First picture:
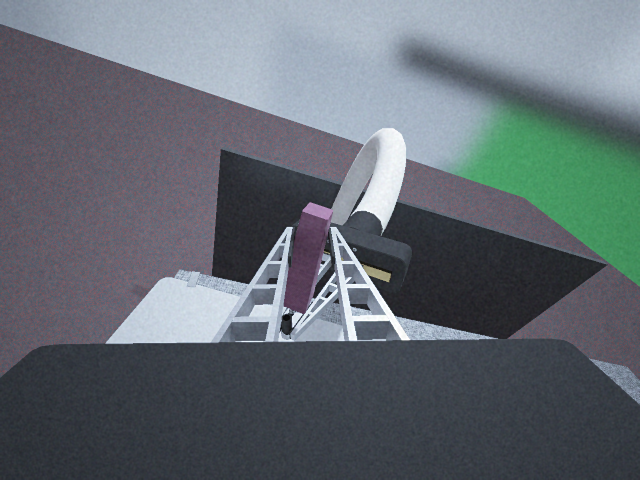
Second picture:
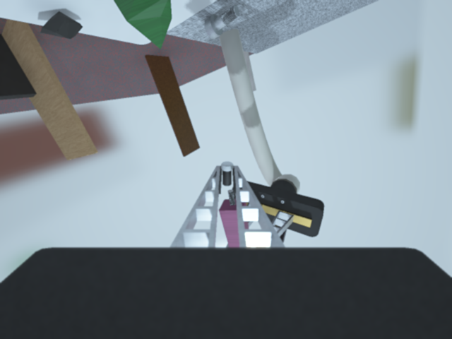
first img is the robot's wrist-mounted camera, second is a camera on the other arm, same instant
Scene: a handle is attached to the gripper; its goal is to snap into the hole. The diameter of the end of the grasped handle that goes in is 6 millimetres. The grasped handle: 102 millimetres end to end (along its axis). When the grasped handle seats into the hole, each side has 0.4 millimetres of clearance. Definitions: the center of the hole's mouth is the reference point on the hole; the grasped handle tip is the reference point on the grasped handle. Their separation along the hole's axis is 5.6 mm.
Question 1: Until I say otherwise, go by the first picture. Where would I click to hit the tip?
[292, 311]
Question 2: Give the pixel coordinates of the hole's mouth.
[286, 317]
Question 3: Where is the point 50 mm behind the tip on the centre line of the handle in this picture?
[303, 268]
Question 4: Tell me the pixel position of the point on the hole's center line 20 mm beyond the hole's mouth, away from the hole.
[285, 302]
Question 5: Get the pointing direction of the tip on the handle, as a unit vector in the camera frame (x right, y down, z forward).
[-0.23, 0.83, 0.51]
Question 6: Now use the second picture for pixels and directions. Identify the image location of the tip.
[230, 190]
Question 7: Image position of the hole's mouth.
[227, 184]
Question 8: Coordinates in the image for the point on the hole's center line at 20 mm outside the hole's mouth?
[226, 199]
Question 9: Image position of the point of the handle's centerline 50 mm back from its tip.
[237, 230]
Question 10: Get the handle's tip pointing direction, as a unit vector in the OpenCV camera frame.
[-0.17, -0.94, -0.28]
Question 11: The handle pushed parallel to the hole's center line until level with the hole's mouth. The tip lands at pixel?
[230, 185]
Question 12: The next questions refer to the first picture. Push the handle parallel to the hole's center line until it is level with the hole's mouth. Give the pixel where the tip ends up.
[292, 315]
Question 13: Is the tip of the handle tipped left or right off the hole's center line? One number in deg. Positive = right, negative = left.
-12
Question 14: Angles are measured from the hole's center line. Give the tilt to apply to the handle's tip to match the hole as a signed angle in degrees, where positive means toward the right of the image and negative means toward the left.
+12°
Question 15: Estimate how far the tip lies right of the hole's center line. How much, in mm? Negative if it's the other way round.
5.3
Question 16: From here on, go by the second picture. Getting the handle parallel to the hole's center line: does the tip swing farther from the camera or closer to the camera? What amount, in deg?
Closer, 7°
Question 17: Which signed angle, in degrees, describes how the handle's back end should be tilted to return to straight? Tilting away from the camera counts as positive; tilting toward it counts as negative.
+7°
